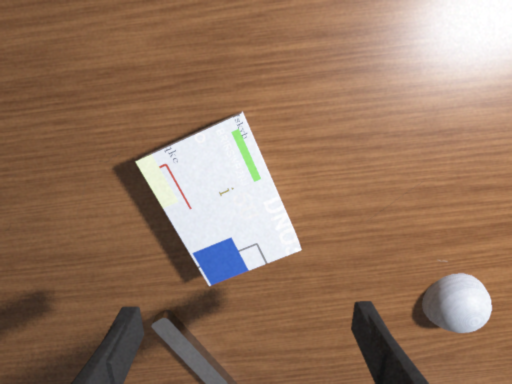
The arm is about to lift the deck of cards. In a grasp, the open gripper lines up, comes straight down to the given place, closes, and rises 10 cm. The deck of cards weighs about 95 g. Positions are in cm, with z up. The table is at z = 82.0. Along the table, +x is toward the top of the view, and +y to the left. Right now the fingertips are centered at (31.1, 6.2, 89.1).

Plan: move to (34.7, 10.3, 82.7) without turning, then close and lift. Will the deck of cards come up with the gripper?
No
